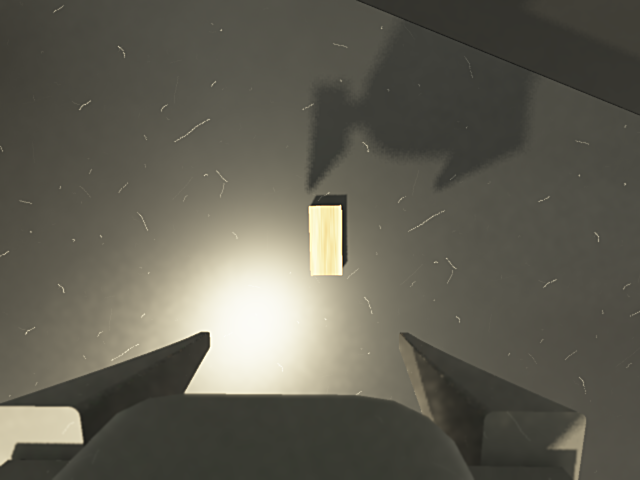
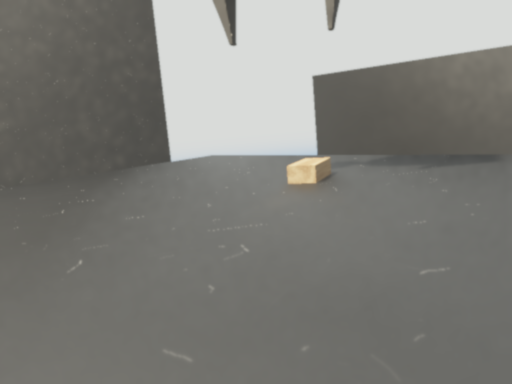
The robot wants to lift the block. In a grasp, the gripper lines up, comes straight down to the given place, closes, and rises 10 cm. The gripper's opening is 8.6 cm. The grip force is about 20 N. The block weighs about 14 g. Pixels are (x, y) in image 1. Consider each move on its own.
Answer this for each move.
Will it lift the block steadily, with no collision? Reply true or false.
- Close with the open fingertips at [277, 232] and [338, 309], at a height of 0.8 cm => false
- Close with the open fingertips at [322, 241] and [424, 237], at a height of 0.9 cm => false
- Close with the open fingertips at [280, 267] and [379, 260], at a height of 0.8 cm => true
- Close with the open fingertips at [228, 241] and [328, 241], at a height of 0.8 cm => false
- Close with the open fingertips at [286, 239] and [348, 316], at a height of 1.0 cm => false
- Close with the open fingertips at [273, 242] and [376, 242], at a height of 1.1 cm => true
